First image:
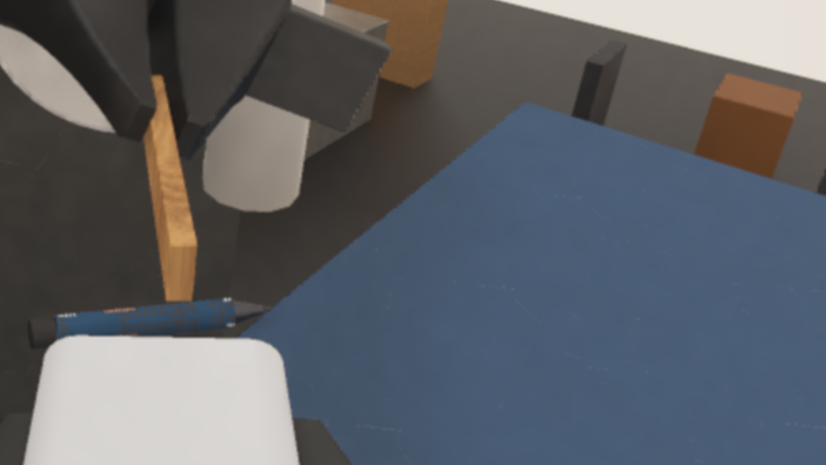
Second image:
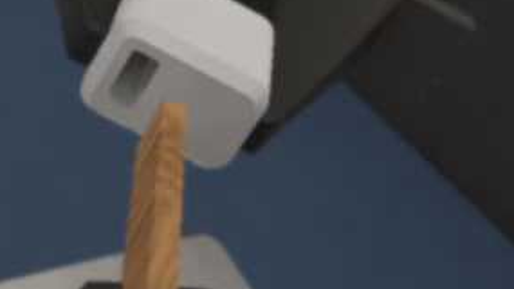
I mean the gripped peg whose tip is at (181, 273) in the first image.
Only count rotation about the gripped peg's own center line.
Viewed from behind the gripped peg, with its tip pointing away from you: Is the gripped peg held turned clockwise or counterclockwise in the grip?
clockwise
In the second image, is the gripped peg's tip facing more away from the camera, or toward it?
away
